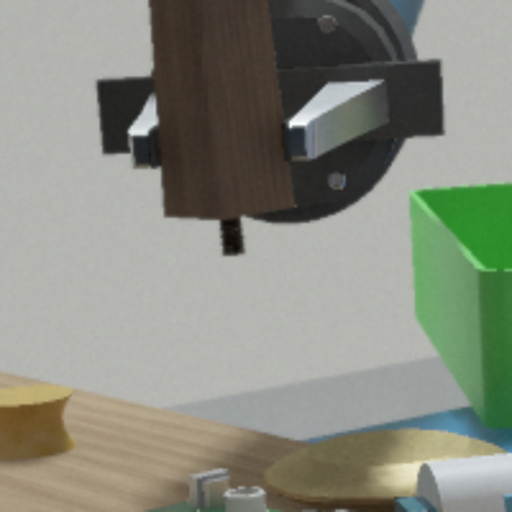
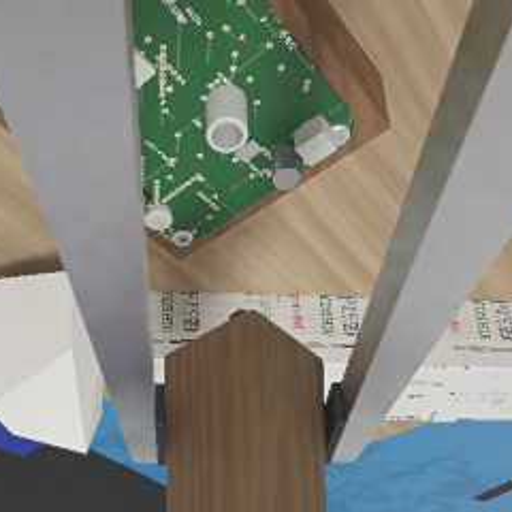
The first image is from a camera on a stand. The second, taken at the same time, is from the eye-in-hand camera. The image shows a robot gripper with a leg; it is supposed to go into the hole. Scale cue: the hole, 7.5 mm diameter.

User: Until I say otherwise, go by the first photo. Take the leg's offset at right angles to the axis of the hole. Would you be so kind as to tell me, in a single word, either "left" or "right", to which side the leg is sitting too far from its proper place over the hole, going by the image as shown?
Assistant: right

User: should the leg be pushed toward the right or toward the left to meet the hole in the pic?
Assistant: toward the left

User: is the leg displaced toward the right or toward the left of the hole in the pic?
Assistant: toward the right

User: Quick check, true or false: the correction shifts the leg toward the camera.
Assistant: True

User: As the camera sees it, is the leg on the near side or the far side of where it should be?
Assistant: the far side

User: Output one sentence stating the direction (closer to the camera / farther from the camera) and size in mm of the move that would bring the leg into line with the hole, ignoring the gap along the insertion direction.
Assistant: Move it 5.4 mm closer to the camera.
